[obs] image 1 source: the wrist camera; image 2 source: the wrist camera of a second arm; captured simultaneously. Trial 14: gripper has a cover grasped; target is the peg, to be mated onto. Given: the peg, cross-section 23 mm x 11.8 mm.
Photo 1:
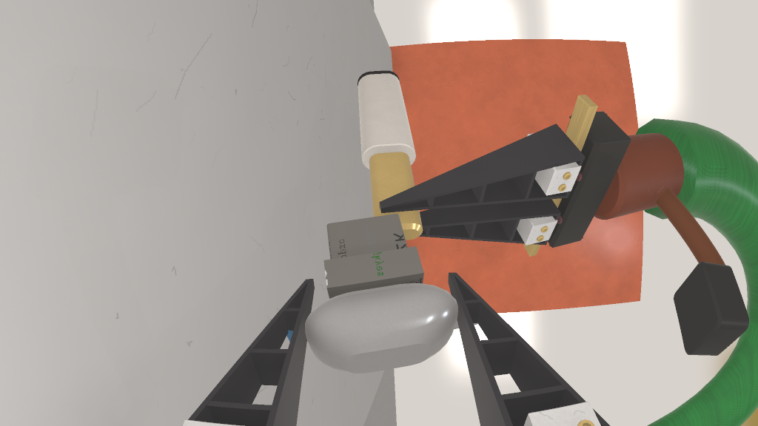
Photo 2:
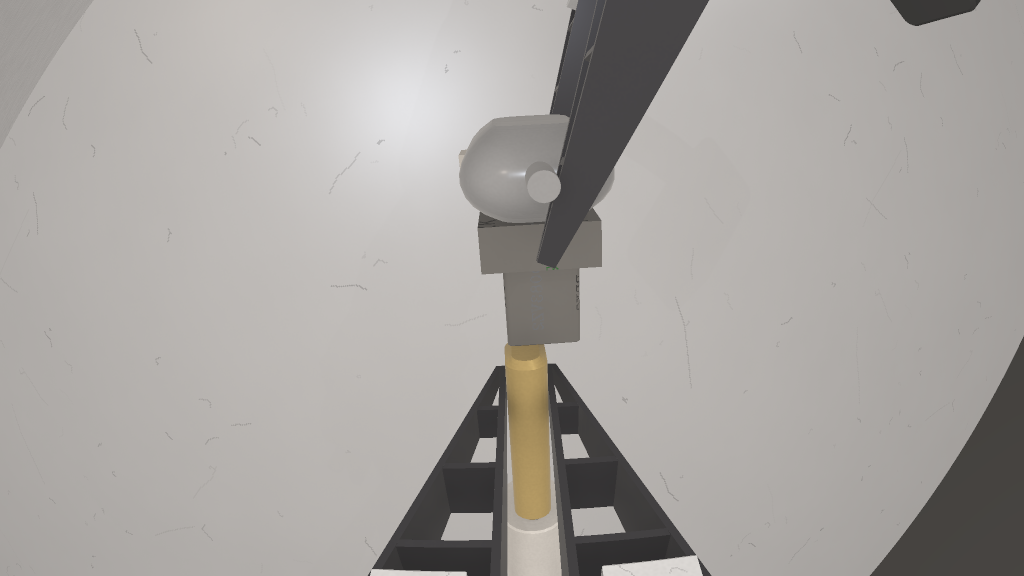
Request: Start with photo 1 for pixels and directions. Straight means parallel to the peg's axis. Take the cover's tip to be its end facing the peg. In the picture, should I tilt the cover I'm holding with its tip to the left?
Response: No
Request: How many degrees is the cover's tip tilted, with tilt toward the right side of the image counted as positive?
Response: -6°
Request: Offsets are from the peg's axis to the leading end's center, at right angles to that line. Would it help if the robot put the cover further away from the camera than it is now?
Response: Yes
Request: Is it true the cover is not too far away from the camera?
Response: Yes
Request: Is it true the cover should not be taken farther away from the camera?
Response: No
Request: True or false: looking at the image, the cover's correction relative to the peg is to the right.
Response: True
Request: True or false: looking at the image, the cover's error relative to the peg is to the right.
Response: False
